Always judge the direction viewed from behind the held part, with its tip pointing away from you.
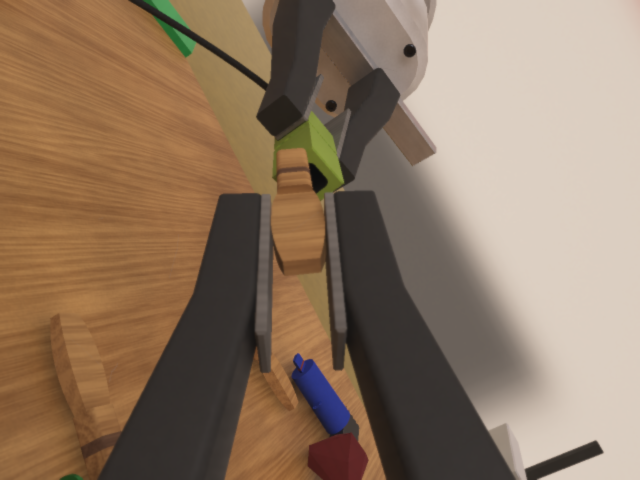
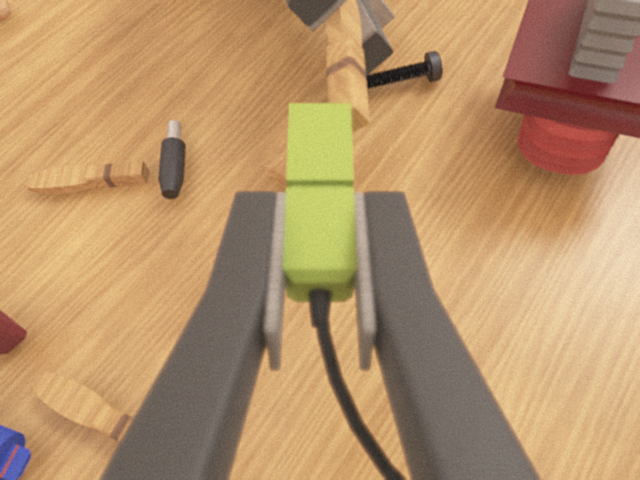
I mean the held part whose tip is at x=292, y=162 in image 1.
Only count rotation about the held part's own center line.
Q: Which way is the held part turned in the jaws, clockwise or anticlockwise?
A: Anticlockwise
